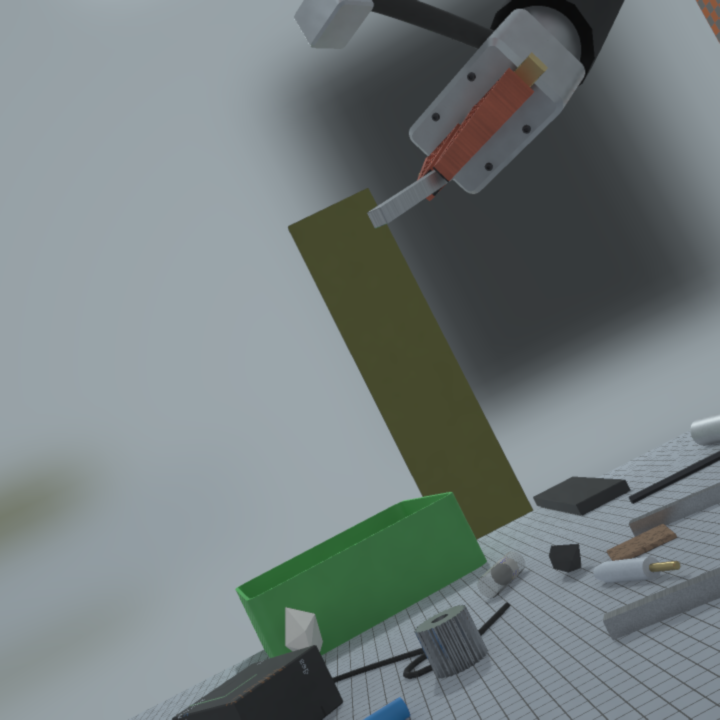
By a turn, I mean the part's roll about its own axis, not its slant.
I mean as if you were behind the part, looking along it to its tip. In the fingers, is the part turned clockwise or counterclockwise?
Counterclockwise
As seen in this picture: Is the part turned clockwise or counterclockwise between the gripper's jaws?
Clockwise
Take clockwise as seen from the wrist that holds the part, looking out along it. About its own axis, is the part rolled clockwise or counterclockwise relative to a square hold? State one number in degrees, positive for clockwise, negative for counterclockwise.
-19
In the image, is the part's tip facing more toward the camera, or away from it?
Toward
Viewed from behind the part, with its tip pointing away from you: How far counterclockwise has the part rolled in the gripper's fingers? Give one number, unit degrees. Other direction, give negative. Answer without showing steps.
19
